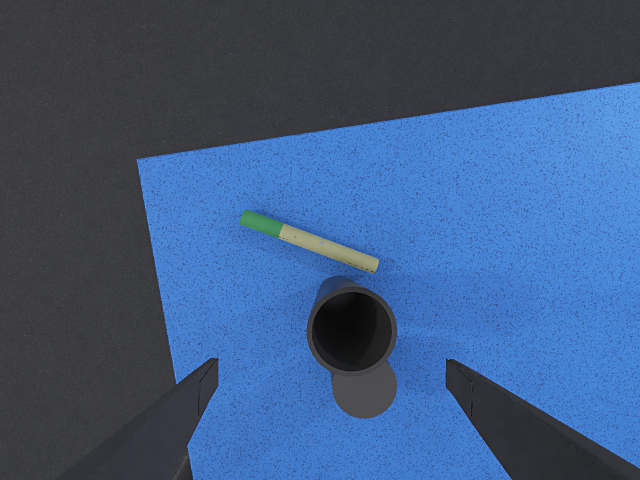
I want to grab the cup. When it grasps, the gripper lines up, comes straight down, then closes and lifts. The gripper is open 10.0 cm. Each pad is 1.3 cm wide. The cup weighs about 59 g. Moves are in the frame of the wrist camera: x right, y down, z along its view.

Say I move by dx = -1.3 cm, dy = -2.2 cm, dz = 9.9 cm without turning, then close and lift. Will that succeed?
No

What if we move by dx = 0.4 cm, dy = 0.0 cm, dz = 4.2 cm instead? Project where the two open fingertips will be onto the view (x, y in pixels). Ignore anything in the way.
(248, 340) and (422, 342)

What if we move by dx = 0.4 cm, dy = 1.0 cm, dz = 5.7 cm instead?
(254, 350) and (415, 350)
